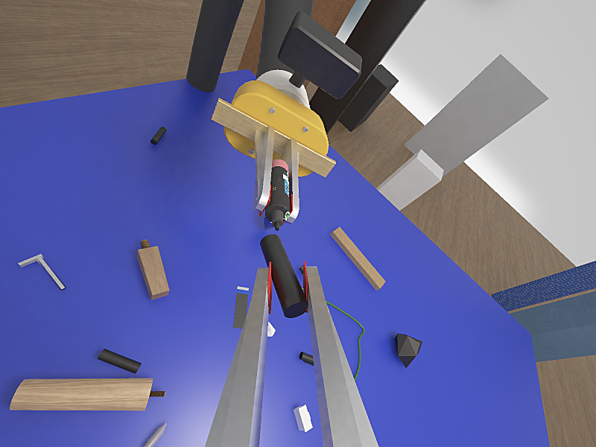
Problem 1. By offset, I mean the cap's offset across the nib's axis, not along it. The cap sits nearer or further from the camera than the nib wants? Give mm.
Nearer, 6.8 mm.

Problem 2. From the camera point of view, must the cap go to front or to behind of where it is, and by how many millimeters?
To behind, 6.8 mm

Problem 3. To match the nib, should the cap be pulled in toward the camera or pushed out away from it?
Pushed out

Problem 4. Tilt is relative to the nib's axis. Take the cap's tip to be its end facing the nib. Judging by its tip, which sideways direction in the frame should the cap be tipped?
Right

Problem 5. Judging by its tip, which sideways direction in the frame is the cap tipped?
Left

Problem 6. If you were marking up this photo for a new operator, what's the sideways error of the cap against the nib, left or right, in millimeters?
Left, 3.6 mm
